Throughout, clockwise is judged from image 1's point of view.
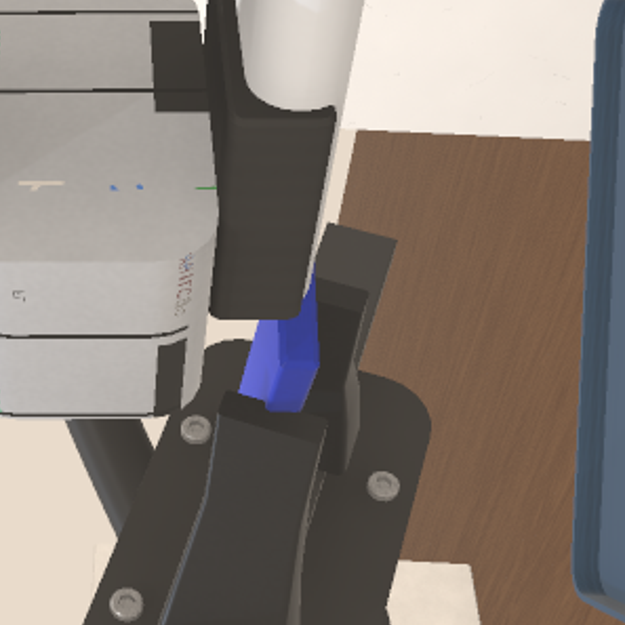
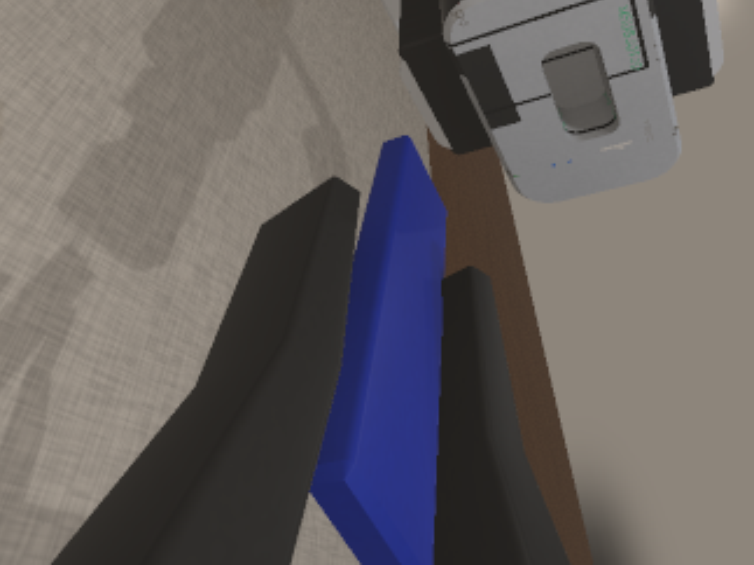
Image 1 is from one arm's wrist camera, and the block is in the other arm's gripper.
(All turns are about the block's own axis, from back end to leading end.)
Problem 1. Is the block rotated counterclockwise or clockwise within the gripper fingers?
Counterclockwise
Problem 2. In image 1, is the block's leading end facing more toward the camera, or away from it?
Toward
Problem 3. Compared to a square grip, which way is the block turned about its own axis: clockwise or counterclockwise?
Counterclockwise
